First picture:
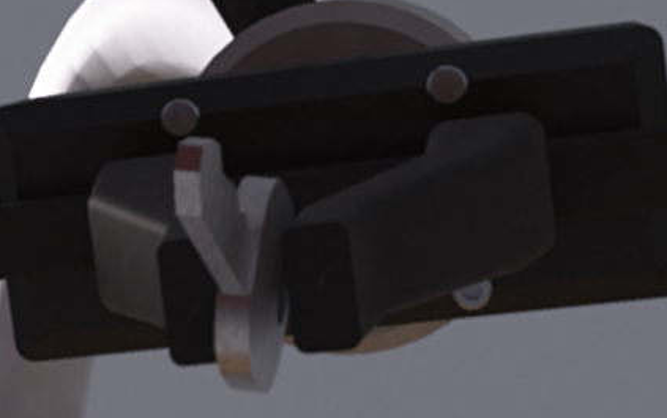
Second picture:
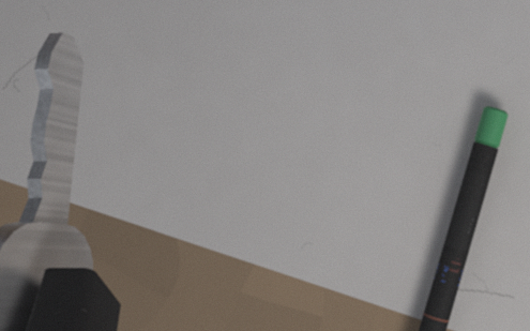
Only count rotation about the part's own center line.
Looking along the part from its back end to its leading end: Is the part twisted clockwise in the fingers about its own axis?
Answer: No
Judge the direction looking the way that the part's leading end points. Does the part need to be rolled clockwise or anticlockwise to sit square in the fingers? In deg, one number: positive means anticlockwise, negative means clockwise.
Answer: -12.5
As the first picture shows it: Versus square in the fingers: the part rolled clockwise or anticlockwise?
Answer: Clockwise
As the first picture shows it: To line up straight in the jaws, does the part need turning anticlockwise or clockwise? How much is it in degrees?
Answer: Anticlockwise, 12.5°
